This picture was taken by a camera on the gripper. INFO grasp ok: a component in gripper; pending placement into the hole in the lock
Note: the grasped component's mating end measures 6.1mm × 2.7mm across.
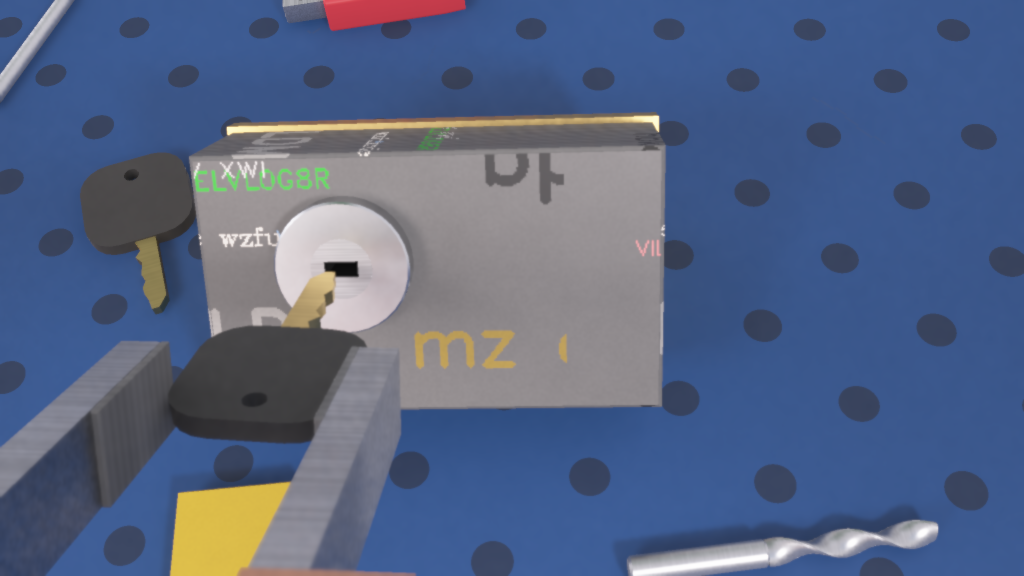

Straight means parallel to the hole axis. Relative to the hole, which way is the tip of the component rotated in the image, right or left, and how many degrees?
Right, 4 degrees

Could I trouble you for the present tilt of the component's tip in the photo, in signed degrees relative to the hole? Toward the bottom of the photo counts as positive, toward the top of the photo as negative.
-10°

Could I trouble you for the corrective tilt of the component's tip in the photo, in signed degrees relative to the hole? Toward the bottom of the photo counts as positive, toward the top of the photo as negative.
+10°

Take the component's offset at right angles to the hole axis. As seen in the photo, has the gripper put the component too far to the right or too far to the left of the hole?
It has put it too far to the left.

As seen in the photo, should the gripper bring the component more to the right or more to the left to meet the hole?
It should bring it more to the right.
